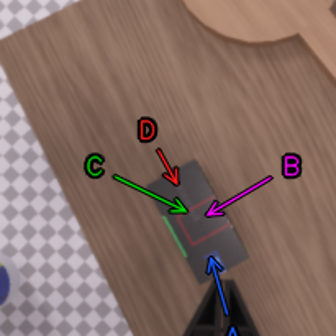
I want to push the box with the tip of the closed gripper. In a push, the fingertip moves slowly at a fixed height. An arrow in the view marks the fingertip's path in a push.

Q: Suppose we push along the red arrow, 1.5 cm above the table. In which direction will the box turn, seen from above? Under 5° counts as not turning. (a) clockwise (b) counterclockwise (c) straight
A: c
